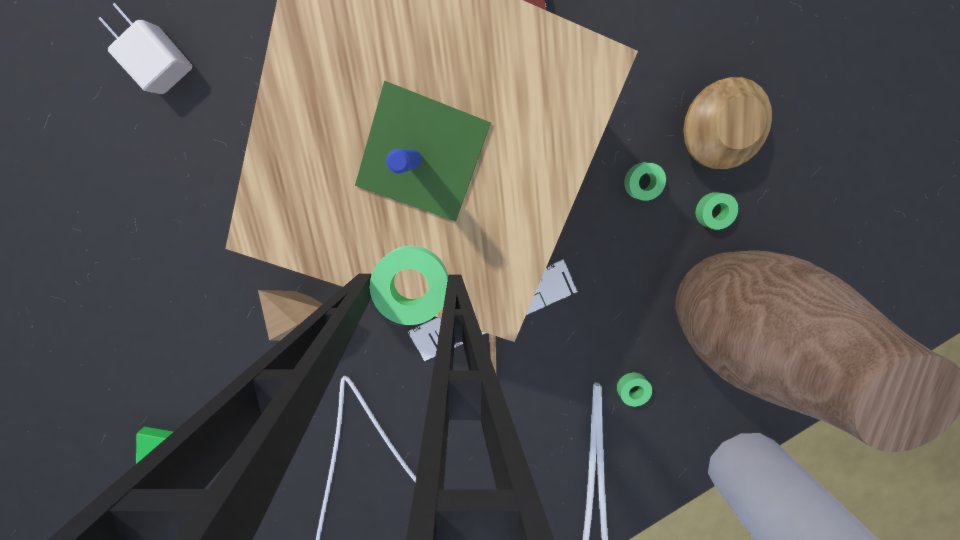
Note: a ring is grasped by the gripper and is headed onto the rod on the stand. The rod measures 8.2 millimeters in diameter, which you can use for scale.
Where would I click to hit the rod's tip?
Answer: [397, 161]
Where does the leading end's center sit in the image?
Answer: [412, 281]
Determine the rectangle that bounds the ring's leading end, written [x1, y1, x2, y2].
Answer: [375, 245, 448, 316]
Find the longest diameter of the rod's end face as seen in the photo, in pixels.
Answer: 18
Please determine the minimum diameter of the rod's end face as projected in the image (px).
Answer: 17
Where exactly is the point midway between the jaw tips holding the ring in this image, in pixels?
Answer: [410, 284]
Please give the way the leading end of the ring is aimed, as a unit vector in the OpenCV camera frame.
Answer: [-0.06, -0.17, 0.98]
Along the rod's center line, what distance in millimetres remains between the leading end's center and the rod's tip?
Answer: Unclear from nearly end-on: roughly 4 to 20 mm. A side view would settle it.
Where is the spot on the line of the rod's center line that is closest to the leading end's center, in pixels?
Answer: [394, 162]
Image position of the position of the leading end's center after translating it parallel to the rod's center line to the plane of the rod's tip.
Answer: [414, 275]
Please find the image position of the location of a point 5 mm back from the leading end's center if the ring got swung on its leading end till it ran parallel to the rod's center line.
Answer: [410, 286]
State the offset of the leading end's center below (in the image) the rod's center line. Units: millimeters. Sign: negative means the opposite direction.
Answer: +41.6
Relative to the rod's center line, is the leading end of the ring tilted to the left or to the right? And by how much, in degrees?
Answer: 1° left
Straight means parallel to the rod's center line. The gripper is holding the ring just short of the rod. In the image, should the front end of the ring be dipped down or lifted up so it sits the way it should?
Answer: up
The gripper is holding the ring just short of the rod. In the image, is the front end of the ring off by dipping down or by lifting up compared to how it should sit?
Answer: down
